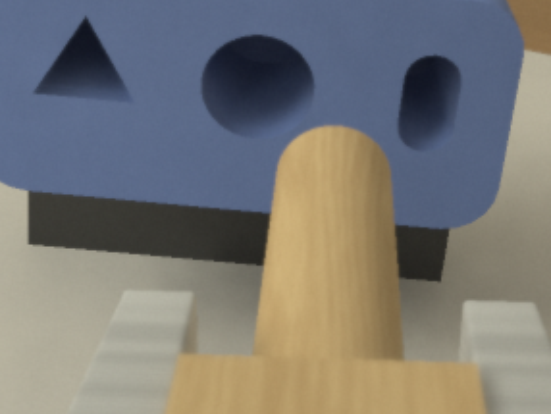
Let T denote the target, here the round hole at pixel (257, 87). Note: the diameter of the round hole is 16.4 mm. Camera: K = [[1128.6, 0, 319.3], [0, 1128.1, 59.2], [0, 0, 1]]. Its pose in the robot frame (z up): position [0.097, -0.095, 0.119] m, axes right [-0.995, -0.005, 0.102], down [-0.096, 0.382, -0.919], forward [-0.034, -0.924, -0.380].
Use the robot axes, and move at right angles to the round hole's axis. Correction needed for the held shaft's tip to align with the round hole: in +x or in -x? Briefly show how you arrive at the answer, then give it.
Move right ≈ -11.1 mm, along [-1.00, 0.00, 0.04]
Move away from the camera ≈ -2.7 mm, along [-0.04, 0.00, -1.00]
x: -11.1 × -1.0 + -2.7 × -0.04 = 11.2 mm
Answer: +x
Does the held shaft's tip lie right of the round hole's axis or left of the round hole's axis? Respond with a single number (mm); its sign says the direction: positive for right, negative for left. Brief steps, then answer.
Tip at (334, 170), round hole at (257, 87)
Gap along the axis ≈ 18.9 mm
Pushed straight in, it lands at (333, 109)
Its miss has a component of 76.6 px right
Scale that way ≈ 6.9 px/mm
Offset = 76.6 / 6.9 = 11.1 mm
Answer: 11.1
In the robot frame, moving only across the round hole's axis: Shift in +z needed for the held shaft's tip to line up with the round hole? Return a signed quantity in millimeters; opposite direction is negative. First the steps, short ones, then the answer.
Move right ≈ -11.1 mm, along [-1.00, 0.00, 0.04]
Move away from the camera ≈ -2.7 mm, along [-0.04, 0.00, -1.00]
z: -11.1 × 0.04 + -2.7 × -1.0 = 2.3 mm
Answer: 2.3
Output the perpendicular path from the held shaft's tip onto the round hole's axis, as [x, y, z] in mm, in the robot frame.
[11.2, 0.0, 2.3]
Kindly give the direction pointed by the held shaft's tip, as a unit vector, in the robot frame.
[-0.02, -1.00, -0.01]
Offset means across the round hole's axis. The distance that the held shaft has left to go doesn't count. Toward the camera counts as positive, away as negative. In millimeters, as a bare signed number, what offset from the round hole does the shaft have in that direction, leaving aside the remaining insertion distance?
-2.7
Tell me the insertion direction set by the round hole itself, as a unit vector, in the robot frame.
[0.00, -1.00, 0.00]
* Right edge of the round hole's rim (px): (314, 91)
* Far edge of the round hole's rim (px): (255, 138)
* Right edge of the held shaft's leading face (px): (375, 173)
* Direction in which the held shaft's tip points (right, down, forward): [0.03, -0.37, 0.93]
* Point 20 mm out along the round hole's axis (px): (249, 151)
